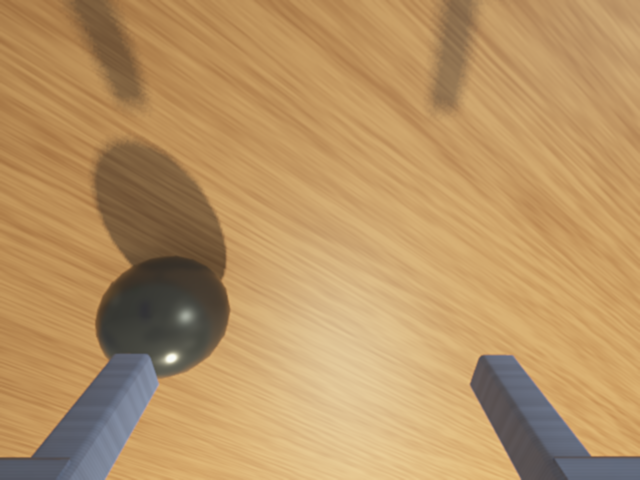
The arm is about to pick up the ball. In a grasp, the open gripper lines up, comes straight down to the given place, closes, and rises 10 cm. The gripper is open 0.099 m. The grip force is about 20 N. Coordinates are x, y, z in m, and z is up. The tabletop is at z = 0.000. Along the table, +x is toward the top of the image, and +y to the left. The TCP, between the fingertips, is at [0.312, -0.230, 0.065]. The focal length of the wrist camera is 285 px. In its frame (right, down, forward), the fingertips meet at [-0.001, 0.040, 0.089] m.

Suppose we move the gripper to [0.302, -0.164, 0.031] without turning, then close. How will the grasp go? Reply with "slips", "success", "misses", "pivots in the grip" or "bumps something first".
success

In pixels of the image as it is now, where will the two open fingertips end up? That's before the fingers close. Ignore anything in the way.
[48, 319] and [278, 320]

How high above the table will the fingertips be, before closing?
0.031 m

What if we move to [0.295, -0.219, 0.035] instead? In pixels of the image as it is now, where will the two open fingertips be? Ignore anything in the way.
[175, 338] and [404, 339]

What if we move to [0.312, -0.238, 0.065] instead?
[180, 369] and [496, 369]

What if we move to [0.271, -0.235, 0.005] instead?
[237, 331] and [412, 331]

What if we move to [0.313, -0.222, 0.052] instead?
[148, 335] and [431, 336]

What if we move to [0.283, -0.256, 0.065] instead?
[247, 426] and [524, 426]

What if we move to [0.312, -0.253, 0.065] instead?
[228, 368] and [543, 369]
